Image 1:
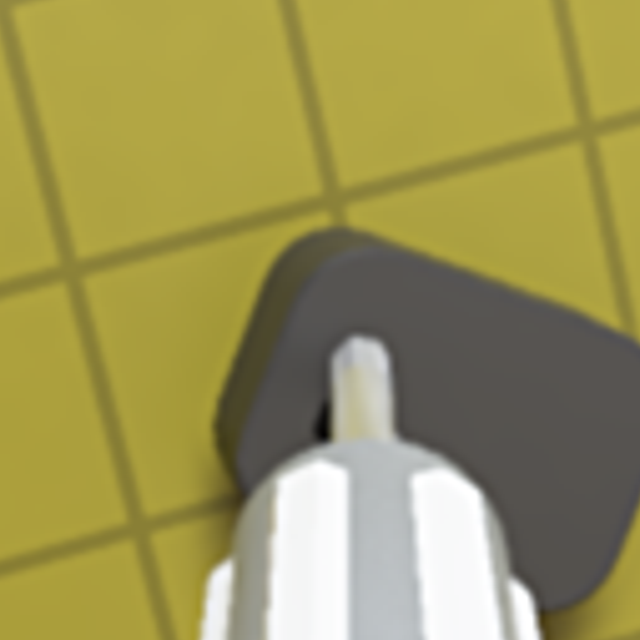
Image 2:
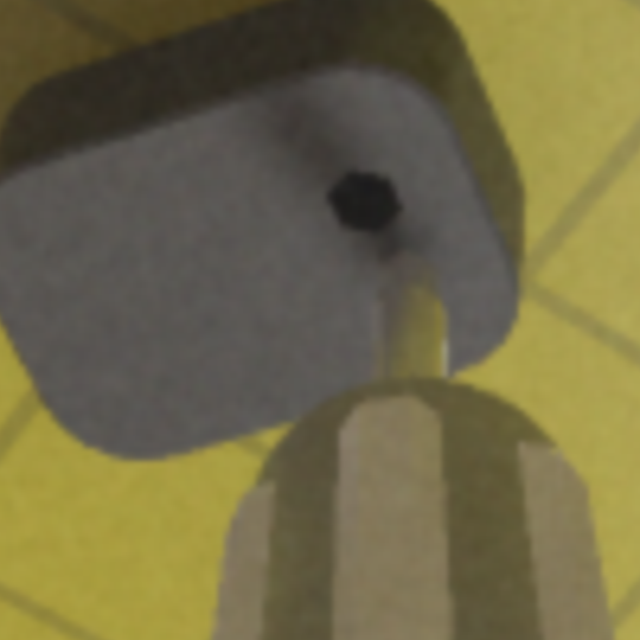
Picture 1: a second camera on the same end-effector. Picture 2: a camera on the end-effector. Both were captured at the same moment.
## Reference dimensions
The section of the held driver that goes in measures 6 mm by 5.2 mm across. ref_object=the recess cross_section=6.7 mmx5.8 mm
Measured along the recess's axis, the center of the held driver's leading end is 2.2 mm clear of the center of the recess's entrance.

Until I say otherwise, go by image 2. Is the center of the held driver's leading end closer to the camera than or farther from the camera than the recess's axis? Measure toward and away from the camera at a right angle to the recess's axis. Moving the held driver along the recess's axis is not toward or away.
farther
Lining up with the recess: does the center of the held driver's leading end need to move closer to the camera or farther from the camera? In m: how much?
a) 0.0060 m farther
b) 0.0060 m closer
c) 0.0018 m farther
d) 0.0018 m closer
b
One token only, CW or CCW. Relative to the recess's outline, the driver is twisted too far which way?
CW
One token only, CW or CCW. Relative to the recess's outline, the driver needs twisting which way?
CCW
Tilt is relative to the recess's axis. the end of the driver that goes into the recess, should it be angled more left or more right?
right
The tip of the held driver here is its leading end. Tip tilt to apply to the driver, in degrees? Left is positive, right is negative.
-2°
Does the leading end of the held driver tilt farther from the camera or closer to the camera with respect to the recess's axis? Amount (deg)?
farther, 14 deg
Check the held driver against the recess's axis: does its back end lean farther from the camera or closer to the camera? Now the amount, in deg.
closer, 14 deg
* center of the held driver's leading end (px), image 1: (361, 361)
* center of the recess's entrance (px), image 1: (342, 425)
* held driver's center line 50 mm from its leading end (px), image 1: (366, 545)
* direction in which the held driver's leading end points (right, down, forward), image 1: [0.00, -0.28, 0.96]
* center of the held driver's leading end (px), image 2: (407, 281)
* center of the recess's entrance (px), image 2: (364, 201)
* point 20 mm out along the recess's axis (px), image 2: (345, 327)
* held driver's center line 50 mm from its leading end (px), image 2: (414, 506)
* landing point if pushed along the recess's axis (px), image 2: (409, 267)
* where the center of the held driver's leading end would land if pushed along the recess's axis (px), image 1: (356, 357)
